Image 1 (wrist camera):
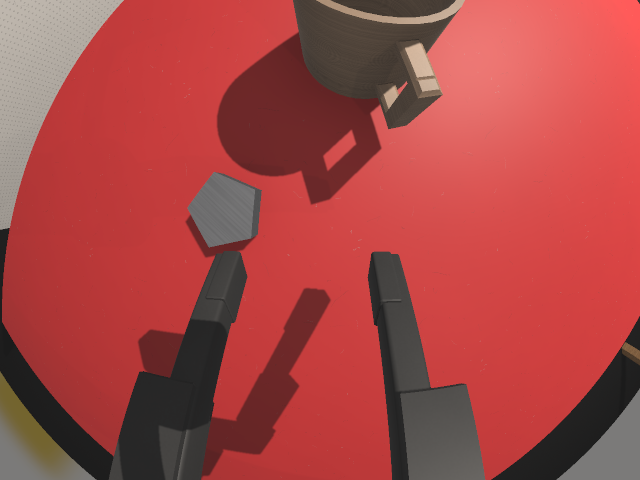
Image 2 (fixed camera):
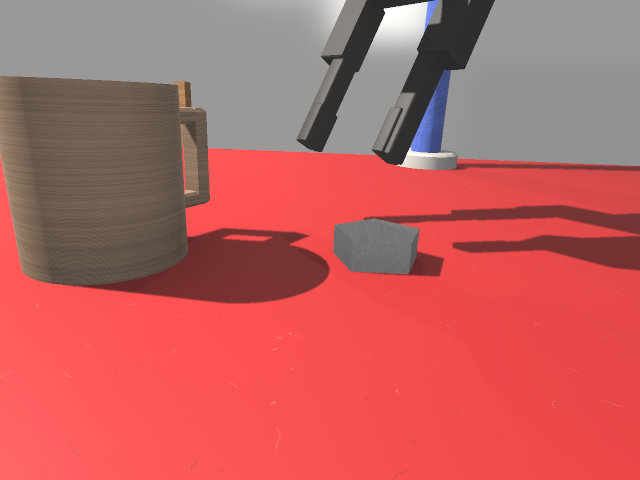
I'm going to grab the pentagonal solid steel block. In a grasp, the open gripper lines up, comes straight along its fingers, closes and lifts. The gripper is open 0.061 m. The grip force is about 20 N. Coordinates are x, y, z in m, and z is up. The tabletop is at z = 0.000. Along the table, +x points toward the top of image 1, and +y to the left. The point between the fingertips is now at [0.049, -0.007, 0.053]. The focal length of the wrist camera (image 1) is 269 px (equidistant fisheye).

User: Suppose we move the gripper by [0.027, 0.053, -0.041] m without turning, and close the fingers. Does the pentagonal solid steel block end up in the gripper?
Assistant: Yes

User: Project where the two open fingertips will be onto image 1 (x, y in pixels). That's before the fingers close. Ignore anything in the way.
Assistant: [187, 208] and [273, 205]

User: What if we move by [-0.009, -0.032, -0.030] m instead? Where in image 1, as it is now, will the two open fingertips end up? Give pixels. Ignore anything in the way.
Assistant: [312, 267] and [412, 266]

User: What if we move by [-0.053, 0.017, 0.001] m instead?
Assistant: [225, 353] and [332, 359]
